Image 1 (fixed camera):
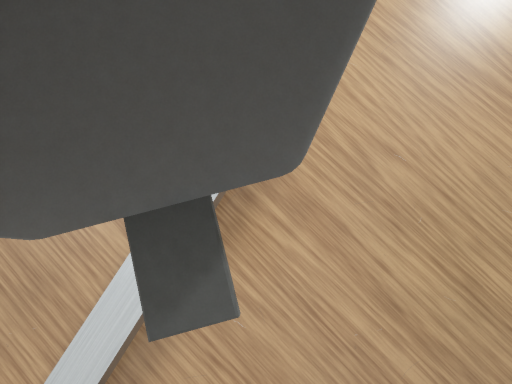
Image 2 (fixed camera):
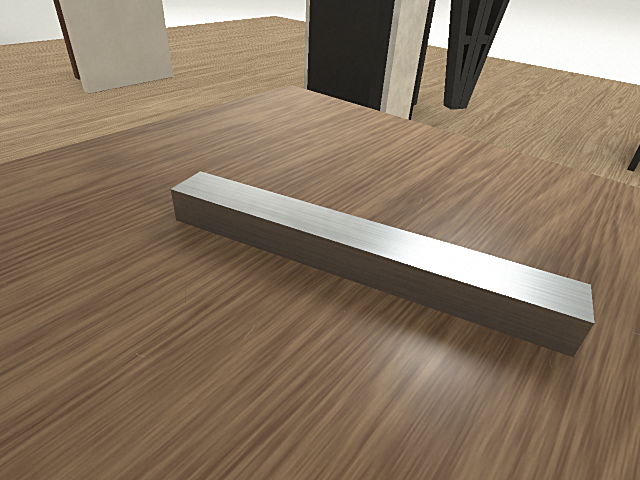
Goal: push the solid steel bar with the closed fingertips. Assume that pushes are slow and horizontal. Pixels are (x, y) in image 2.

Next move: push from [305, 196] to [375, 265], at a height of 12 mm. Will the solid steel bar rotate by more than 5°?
No
